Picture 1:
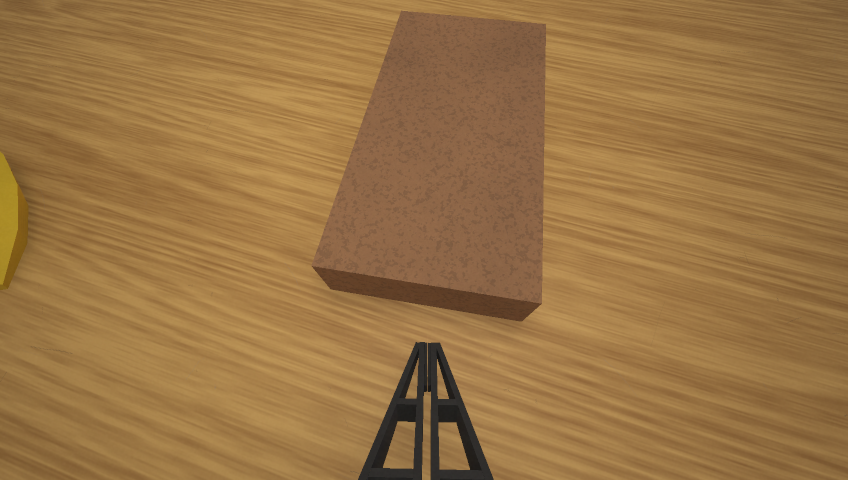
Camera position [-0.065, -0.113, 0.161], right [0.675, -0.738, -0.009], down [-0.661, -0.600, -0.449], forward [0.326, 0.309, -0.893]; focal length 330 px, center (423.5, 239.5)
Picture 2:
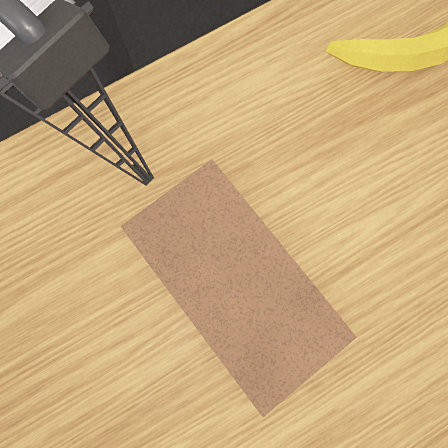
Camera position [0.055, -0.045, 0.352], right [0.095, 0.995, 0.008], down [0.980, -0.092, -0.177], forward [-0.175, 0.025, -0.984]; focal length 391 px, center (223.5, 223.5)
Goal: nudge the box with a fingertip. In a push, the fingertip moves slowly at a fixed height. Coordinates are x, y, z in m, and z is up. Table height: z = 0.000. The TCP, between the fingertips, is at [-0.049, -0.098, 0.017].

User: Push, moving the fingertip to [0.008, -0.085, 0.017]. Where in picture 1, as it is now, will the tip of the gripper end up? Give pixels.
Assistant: [486, 238]

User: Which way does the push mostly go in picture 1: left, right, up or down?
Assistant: up

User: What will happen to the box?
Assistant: It slides, and turns counterclockwise by about 10° (seen from above).
